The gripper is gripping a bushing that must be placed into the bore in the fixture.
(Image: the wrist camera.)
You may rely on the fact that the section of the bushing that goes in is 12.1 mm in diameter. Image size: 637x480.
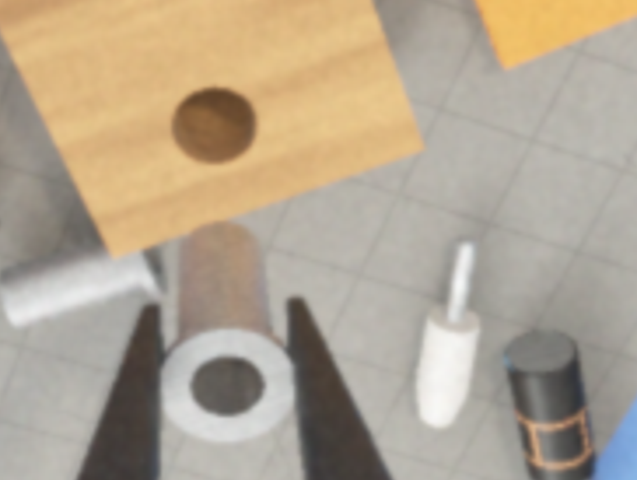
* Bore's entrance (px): (214, 126)
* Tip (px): (220, 258)
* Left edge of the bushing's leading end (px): (177, 261)
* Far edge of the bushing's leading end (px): (222, 295)
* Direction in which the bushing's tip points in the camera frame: [-0.03, -0.42, 0.90]
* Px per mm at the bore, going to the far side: 5.7
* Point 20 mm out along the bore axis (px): (217, 188)
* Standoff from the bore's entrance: 29.6 mm
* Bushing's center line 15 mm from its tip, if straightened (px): (224, 321)
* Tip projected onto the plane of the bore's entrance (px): (215, 158)
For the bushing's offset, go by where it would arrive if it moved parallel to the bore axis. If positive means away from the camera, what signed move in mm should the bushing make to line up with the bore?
-5.7 mm
